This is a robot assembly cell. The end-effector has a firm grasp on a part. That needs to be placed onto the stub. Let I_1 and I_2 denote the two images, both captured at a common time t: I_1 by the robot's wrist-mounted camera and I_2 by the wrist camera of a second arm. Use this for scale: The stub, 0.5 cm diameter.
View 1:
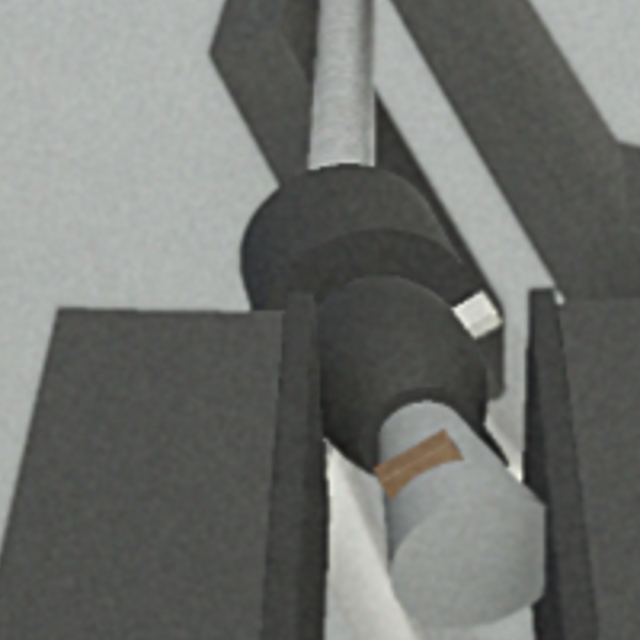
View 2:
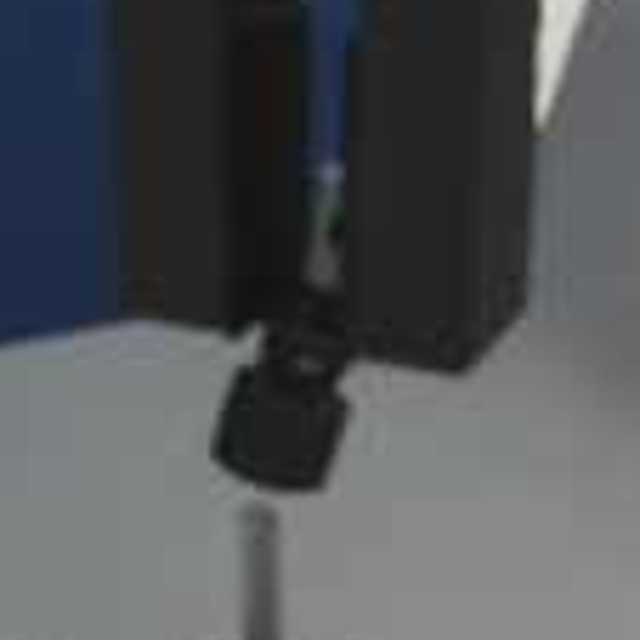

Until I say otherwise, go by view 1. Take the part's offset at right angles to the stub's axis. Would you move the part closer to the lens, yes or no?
No
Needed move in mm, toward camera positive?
-2 mm
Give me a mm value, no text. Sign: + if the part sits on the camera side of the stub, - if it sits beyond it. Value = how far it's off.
2
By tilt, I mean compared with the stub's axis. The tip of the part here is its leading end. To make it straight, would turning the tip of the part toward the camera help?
Yes
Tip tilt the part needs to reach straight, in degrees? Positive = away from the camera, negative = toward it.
-13.3°
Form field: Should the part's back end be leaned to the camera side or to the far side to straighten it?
The back end should be leaned 13.3° to the far side.
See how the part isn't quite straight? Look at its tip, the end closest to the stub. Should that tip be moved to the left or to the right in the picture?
Right
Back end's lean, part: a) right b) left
a
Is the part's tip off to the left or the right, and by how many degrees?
The left, 12.5°
